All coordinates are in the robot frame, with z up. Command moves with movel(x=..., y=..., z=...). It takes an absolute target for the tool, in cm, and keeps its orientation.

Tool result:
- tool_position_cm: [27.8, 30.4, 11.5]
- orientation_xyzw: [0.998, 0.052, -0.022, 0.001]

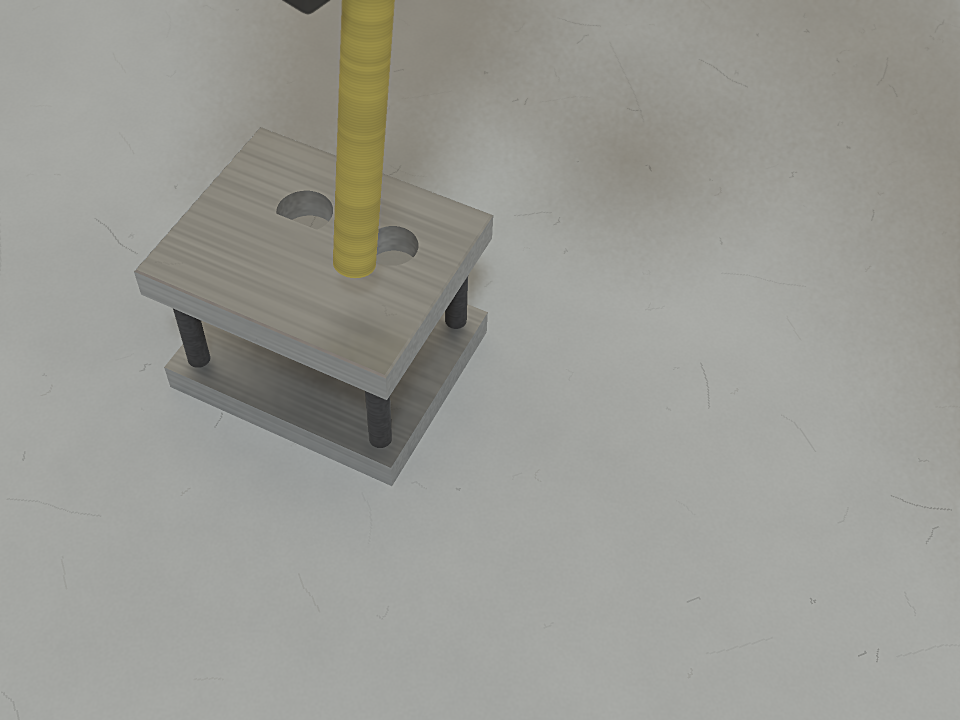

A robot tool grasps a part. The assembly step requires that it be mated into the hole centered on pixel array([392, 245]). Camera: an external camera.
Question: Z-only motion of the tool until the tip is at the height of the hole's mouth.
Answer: movel(x=27.8, y=30.4, z=10.3)
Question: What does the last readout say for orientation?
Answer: [0.998, 0.052, -0.022, 0.001]
